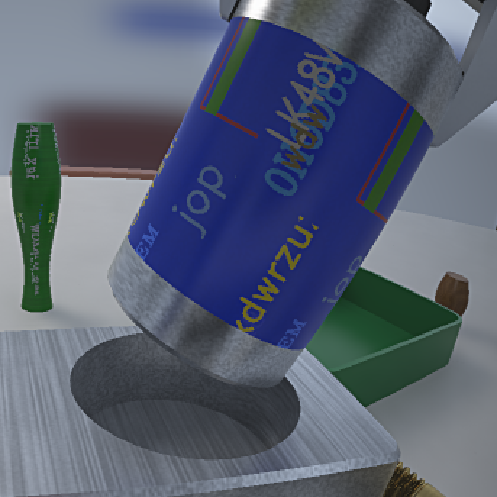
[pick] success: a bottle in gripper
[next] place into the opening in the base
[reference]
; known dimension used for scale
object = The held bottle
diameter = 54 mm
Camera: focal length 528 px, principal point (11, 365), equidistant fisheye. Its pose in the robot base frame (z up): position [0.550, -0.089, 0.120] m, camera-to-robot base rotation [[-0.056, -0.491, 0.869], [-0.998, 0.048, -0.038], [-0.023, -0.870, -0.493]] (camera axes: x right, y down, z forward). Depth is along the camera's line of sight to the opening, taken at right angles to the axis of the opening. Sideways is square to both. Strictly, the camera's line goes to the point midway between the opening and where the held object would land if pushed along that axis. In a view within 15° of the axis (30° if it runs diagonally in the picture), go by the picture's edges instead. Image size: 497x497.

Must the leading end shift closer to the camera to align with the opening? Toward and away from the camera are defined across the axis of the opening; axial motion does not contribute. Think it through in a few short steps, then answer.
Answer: Leading end at (195, 324), opening at (187, 384)
Gap along the axis ≈ 11.7 mm
Pushed straight in, it lands at (189, 363)
Its miss has a component of 21.3 px farther from the camera
Scale that way ≈ 1.85 px/mm
Offset = 21.3 / 1.85 = 11.5 mm
=> yes
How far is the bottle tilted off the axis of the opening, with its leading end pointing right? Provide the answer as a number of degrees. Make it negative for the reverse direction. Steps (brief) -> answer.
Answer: Leading end at (195, 324)
50 mm back along its center line: (292, 157)
If it were straight, that would be at (214, 130)
The difference has a component of 80.3 px right
At about 4.18 px/mm, that's 80.3 / 4.18 = 19.2 mm
Its tail end leans asin(19.2 / 50) = 23° that way, so its leading end points left
=> -23
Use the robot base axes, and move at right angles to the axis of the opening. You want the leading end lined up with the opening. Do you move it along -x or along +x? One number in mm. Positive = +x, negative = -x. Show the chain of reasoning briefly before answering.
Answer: Move right ≈ 0.3 mm, along [-0.42, -0.91, 0.00]
Move farther from the camera ≈ -11.5 mm, along [0.91, -0.42, 0.00]
x: 0.3 × -0.42 + -11.5 × 0.91 = -10.6 mm
=> -10.6
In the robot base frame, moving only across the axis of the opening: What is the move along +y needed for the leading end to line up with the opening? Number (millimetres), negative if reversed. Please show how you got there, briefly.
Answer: Move right ≈ 0.3 mm, along [-0.42, -0.91, 0.00]
Move farther from the camera ≈ -11.5 mm, along [0.91, -0.42, 0.00]
y: 0.3 × -0.91 + -11.5 × -0.42 = 4.6 mm
=> 4.6
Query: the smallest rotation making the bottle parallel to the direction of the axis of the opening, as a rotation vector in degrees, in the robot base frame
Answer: [-21, 7, 0]
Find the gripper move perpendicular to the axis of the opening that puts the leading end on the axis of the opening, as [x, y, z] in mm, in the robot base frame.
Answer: [-10.6, 4.5, 0.0]
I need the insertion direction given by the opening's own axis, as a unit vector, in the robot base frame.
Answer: [0.00, 0.00, -1.00]
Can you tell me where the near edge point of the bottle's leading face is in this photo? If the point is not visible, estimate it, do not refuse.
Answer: (190, 365)
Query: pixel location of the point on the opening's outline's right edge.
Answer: (300, 403)
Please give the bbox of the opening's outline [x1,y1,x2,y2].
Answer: [69, 332, 299, 459]
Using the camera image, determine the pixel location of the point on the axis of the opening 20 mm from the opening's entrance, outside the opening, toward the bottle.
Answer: (198, 311)
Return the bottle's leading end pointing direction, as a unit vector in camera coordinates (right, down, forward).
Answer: [-0.35, 0.76, 0.55]
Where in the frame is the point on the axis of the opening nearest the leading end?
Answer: (193, 343)
